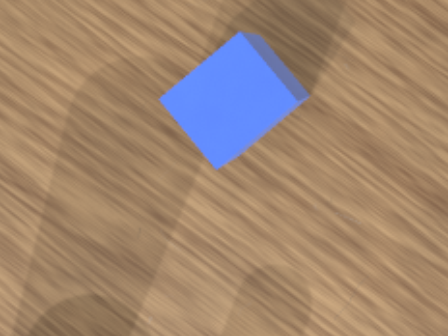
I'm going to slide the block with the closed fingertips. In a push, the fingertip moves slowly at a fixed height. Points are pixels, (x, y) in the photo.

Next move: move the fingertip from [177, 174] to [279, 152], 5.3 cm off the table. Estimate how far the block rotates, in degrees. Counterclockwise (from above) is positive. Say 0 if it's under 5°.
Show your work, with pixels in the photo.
In the photo, it goes mostly right.
The center of mass is at [239, 97]. Projected to the push's height, it's at [232, 99].
The push's line passes below the center of mass.
Pushing right, below the center of mass, turns it counterclockwise.
Answer: 45
